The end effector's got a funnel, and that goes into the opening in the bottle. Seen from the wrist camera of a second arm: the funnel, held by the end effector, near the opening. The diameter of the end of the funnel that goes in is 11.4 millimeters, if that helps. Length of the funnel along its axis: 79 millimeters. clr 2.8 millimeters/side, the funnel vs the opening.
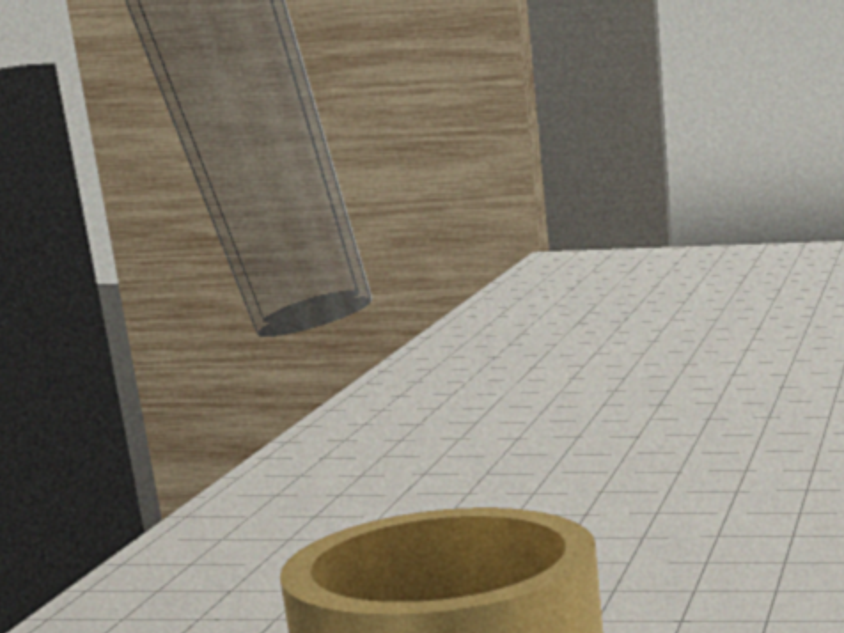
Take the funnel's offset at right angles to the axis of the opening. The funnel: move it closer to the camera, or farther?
Closer

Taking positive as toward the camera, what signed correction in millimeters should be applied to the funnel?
+23 mm

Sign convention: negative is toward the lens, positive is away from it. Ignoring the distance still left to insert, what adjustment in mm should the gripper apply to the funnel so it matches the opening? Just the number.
-23

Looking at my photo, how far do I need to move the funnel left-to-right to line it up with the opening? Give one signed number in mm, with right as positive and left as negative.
+6 mm

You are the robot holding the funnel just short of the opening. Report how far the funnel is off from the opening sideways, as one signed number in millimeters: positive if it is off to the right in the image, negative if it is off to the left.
-6 mm

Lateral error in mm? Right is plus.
-6 mm

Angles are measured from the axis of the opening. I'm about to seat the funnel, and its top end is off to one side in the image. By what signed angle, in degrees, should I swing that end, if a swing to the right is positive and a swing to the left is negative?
11°
